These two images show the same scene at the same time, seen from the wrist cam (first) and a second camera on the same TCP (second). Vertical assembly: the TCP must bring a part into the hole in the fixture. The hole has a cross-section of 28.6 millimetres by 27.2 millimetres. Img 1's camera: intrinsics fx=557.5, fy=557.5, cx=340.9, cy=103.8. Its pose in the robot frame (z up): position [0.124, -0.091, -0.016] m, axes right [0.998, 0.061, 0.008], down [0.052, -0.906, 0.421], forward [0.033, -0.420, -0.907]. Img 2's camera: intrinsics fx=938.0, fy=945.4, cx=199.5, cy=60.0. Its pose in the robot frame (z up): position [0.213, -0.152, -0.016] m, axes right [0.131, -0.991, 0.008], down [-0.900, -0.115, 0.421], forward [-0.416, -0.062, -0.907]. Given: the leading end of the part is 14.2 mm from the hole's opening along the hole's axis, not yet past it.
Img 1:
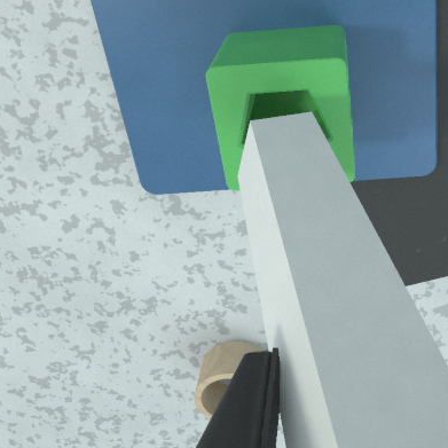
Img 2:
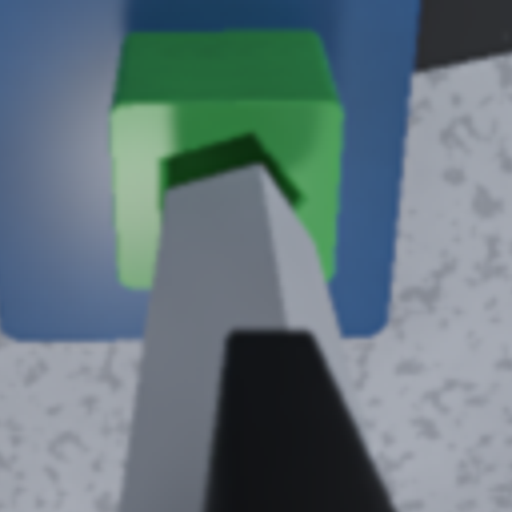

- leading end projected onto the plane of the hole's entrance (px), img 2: (228, 193)
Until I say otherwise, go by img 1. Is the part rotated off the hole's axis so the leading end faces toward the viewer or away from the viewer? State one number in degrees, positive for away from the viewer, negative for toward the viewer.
5
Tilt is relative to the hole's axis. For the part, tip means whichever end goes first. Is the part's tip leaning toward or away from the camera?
It's leaning away from the camera.
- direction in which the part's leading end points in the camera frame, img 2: [0.01, -0.18, 0.98]
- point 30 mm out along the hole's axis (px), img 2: (231, 300)
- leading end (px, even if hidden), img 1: (284, 152)
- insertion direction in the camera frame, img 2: [-0.01, -0.42, 0.91]
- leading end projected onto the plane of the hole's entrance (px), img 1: (288, 129)
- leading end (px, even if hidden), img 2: (231, 237)
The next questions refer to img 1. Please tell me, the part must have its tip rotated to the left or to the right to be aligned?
To the right.
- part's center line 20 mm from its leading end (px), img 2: (233, 283)
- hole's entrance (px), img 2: (225, 199)
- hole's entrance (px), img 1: (283, 128)
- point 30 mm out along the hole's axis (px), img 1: (273, 181)
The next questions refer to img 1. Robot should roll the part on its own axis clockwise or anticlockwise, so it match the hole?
anticlockwise
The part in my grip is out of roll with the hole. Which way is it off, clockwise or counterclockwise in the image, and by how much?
Clockwise, by 2°.
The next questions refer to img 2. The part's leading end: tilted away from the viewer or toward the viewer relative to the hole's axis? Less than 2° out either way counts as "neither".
away
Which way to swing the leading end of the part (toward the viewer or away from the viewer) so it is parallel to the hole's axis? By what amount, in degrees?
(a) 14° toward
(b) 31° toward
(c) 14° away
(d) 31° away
a
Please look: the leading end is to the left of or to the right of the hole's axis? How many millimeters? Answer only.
0.6 mm right
